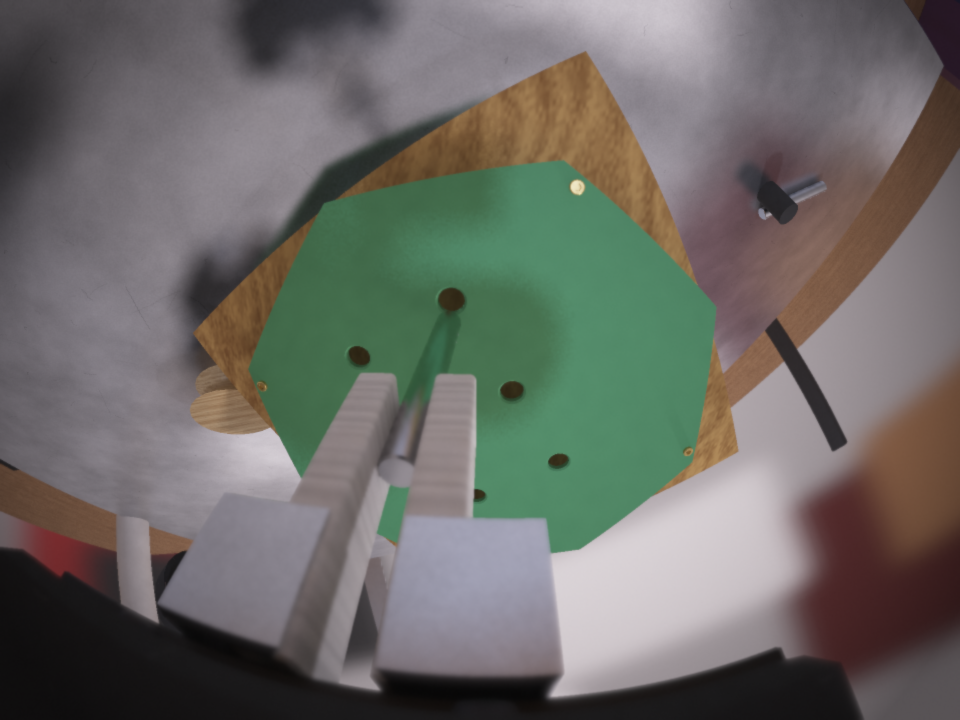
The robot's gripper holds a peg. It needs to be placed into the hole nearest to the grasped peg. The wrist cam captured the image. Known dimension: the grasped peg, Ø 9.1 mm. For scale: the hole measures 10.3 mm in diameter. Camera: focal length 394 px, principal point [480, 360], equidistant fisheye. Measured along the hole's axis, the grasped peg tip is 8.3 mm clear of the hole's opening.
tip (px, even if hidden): [448, 322]
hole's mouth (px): [451, 301]
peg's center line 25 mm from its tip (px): [438, 352]
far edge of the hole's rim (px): [447, 313]
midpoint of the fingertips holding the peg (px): [418, 408]
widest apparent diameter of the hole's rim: 27 px
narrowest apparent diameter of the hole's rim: 25 px
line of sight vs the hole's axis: 20°
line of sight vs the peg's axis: 23°
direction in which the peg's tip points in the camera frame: [0.06, -0.46, 0.89]
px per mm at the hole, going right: 2.6
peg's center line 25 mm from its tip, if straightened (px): [441, 352]
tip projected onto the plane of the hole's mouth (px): [451, 314]
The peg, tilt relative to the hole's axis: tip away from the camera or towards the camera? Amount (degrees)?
1° towards
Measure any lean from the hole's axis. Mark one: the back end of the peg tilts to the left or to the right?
left
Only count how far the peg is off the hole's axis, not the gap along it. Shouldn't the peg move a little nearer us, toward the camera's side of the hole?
Yes
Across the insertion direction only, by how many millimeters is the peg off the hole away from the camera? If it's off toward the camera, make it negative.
+5.2 mm
